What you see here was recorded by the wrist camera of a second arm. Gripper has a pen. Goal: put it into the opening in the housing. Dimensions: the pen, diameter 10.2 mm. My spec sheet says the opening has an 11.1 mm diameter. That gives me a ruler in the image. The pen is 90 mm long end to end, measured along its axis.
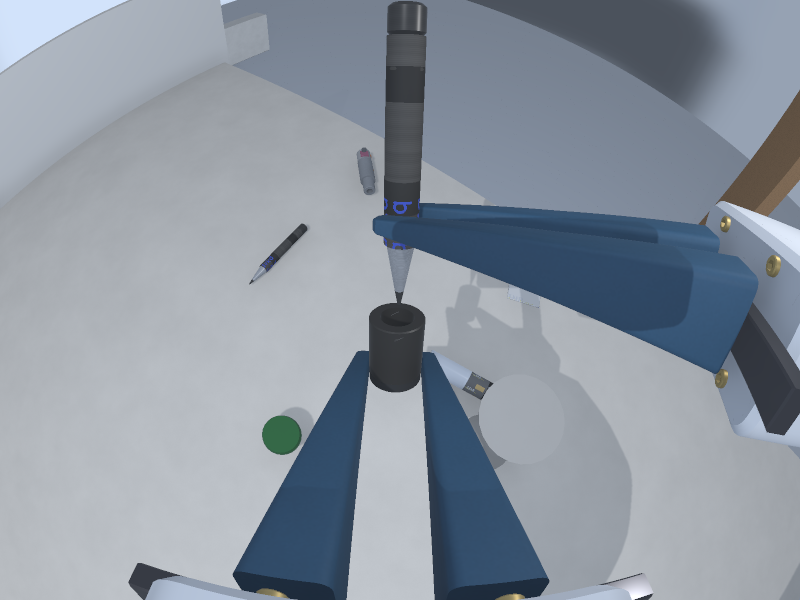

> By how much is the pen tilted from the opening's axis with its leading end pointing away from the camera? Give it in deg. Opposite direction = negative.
2
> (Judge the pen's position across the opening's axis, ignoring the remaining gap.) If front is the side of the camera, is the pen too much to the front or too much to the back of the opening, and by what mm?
Too much to the back, 4 mm.
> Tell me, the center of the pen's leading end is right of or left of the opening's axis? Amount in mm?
0 mm
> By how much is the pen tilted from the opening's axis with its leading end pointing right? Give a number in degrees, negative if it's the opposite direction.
1
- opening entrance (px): [397, 316]
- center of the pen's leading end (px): [398, 304]
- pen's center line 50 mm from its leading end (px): [403, 149]
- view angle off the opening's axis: 57 deg
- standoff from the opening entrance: 3 mm
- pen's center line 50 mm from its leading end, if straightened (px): [405, 148]
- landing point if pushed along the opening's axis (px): [398, 310]
